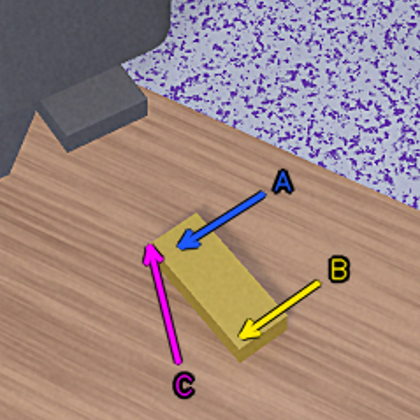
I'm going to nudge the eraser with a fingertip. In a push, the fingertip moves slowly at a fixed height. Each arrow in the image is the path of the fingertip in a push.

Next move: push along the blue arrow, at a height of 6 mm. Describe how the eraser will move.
It slides, and turns counterclockwise by about 30° (seen from above).

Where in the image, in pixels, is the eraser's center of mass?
(217, 286)

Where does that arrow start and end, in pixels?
From (262, 194) to (181, 245)
